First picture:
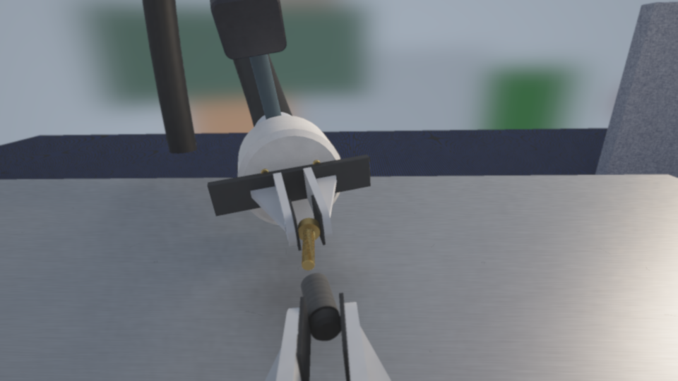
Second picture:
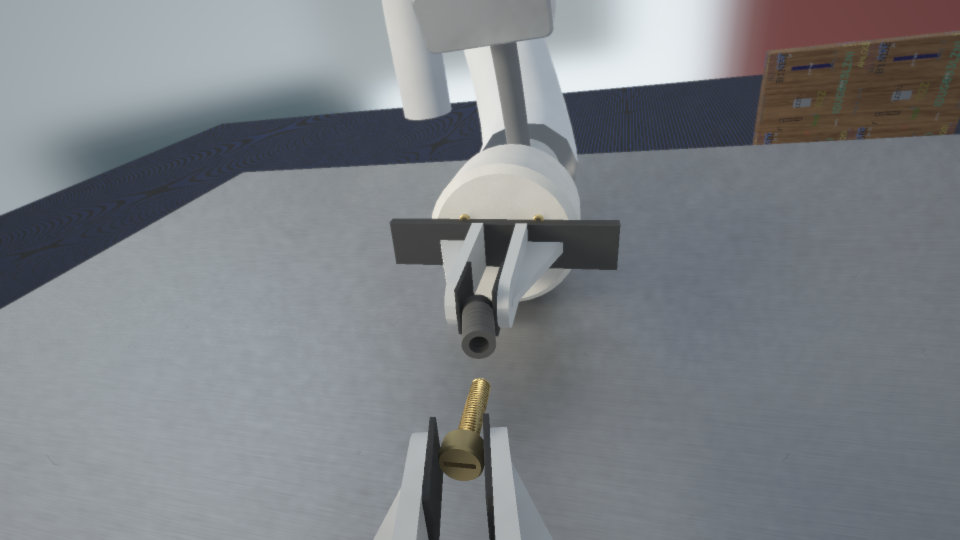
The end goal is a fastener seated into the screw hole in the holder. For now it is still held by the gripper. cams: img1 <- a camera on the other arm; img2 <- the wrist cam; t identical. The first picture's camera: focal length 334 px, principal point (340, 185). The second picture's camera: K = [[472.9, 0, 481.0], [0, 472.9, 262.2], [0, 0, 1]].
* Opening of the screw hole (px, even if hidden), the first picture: (314, 284)
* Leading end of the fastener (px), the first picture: (308, 265)
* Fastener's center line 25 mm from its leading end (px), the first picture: (308, 231)
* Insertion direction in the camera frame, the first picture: [0.26, 0.41, -0.87]
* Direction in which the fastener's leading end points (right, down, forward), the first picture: [0.07, 0.49, -0.87]
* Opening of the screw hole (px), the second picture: (478, 344)
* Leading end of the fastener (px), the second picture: (481, 385)
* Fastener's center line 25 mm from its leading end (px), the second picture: (463, 450)
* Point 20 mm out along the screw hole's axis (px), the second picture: (480, 387)
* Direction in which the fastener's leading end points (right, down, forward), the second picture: [0.17, -0.40, 0.90]
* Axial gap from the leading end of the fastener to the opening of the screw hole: 15.8 mm
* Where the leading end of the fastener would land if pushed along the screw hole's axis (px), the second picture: (480, 352)
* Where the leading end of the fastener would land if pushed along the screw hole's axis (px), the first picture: (314, 290)
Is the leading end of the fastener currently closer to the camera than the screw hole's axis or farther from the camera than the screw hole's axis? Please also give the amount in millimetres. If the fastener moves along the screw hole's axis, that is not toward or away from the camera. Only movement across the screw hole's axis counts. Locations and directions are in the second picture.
Farther, 3.1 mm
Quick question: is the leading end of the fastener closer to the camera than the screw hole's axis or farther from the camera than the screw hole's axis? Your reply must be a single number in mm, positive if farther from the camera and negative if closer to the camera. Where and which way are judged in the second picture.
3.1
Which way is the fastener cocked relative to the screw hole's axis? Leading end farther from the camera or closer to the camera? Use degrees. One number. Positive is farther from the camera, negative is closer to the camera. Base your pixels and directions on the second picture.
3
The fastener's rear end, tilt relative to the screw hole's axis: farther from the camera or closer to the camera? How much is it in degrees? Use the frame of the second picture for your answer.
Closer, 3°
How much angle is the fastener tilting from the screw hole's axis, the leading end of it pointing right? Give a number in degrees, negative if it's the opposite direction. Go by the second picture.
11
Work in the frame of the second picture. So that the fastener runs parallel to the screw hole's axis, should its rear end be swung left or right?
Right
